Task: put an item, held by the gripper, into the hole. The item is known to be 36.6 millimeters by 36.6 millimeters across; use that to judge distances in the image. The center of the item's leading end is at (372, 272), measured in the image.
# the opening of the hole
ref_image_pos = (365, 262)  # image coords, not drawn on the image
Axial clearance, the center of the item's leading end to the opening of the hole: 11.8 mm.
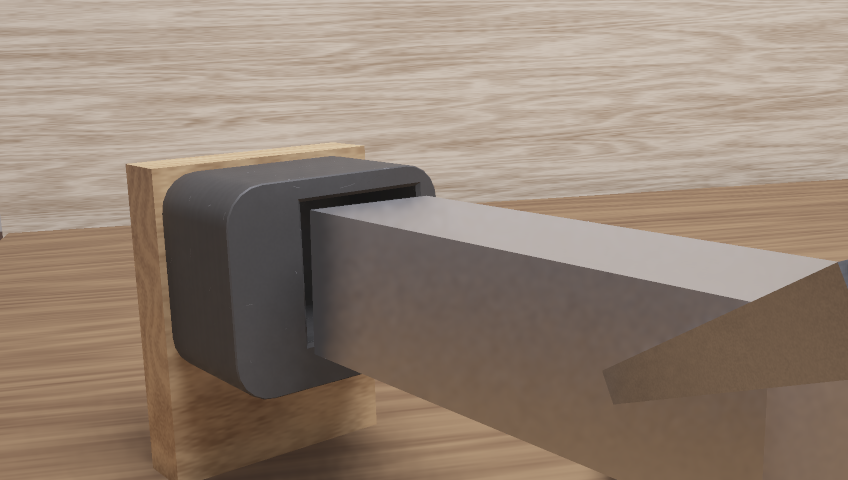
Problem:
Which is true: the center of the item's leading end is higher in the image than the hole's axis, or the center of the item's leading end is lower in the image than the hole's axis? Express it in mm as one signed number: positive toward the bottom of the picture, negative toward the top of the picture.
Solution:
2.0

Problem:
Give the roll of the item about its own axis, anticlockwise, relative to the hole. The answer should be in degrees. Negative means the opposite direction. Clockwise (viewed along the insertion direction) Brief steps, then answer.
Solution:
Across its tip, its midline runs from (370, 202) to (373, 340)
Matched to the hole, that would run from (369, 202) to (375, 340)
So it's rolled about 1° clockwise
Final answer: -1

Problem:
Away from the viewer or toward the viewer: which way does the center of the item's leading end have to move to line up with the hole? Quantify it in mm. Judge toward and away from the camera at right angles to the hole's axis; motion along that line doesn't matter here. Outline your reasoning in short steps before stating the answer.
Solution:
Tip at (372, 272), hole at (365, 262)
Gap along the axis ≈ 11.8 mm
Pushed straight in, it lands at (346, 265)
Its miss has a component of 17.3 px toward the viewer
Scale that way ≈ 3.0 px/mm
Offset = 17.3 / 3.0 = 5.8 mm
Final answer: away, 5.8 mm

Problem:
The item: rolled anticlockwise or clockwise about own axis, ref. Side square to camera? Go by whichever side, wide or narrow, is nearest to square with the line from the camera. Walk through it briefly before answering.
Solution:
Across its tip, its midline runs from (370, 202) to (373, 340)
Square to the camera, that would run from (391, 204) to (353, 340)
So it's rolled about 21° anticlockwise
Final answer: anticlockwise

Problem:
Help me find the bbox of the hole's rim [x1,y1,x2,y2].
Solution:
[301, 185, 422, 344]

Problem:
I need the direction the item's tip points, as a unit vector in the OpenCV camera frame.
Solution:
[-0.62, -0.13, 0.77]

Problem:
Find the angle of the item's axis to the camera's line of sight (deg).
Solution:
37°
